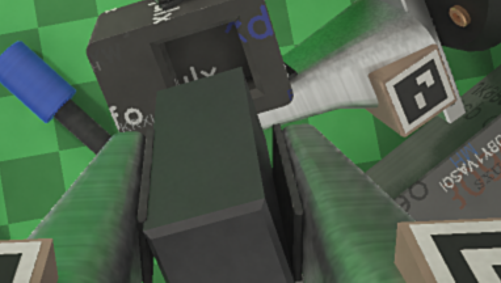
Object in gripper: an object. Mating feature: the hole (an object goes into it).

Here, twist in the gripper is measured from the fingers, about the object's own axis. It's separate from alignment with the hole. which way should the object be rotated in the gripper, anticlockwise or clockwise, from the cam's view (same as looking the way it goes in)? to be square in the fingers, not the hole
clockwise
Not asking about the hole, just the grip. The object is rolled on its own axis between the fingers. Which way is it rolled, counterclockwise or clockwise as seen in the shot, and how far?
Counterclockwise, 16°
